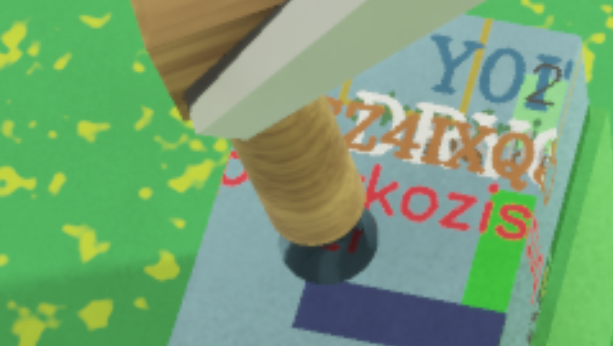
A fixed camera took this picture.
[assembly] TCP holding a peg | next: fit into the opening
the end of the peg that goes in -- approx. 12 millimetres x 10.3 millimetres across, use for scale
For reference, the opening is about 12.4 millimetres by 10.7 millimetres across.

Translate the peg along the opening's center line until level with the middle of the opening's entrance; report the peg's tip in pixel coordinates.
(328, 240)

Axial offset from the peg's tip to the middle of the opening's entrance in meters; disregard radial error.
0.010 m

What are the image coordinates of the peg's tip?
(316, 200)

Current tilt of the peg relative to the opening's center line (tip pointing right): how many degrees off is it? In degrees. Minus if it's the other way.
3.4

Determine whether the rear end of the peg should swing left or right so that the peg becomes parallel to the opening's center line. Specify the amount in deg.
Right, 3.4 deg

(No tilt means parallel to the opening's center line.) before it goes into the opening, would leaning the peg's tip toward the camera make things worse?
yes

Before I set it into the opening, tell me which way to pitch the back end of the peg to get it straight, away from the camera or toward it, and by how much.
Toward the camera by 1.8°

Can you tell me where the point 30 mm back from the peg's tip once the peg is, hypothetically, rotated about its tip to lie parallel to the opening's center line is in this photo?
(272, 63)

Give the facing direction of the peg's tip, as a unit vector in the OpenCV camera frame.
[0.05, 0.44, 0.90]

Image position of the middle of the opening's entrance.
(328, 239)

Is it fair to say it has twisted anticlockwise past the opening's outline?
Yes

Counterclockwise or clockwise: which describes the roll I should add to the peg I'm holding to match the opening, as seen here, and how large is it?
Clockwise, 31.9°.

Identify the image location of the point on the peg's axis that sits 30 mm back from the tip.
(251, 61)

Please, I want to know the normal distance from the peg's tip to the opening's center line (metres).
0.000 m
